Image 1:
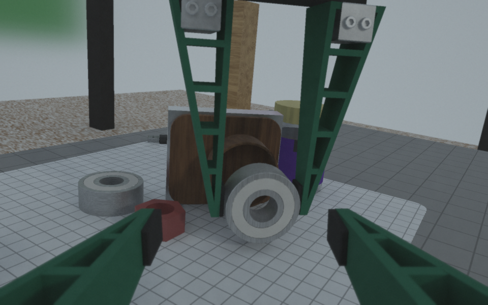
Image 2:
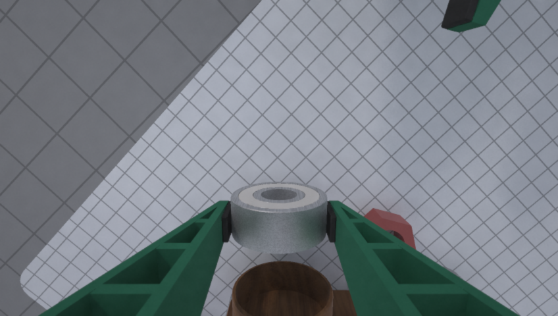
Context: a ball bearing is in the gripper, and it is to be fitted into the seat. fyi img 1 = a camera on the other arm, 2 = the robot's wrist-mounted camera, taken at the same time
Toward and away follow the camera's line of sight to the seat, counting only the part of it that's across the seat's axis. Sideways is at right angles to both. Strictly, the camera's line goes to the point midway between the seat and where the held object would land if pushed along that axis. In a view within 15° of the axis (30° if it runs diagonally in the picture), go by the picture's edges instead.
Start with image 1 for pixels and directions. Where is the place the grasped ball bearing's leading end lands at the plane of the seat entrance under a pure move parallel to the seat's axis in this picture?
(247, 180)
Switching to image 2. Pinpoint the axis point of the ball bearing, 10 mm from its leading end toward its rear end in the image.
(279, 207)
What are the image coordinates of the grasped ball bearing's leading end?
(278, 229)
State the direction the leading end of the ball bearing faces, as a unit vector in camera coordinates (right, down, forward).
[0.00, 0.98, 0.18]
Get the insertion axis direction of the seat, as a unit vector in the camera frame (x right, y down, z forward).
[0.00, 0.98, 0.18]
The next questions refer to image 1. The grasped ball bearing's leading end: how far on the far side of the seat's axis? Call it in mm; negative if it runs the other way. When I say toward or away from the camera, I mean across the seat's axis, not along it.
+3
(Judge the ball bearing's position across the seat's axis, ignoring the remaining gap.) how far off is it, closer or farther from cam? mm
farther, 3 mm
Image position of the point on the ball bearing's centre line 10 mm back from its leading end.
(260, 204)
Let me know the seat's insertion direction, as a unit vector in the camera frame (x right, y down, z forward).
[-0.20, -0.28, 0.94]
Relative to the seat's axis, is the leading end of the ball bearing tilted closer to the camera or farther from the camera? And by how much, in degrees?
0°
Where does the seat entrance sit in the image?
(245, 176)
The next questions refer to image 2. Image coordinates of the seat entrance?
(282, 287)
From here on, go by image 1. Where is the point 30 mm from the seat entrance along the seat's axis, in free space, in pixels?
(256, 195)
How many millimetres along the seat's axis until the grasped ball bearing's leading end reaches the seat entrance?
26 mm
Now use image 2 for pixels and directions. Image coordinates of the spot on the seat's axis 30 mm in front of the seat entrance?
(282, 223)
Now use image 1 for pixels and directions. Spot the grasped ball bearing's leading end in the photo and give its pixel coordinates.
(256, 197)
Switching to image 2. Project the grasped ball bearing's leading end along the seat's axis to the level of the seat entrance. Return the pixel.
(278, 283)
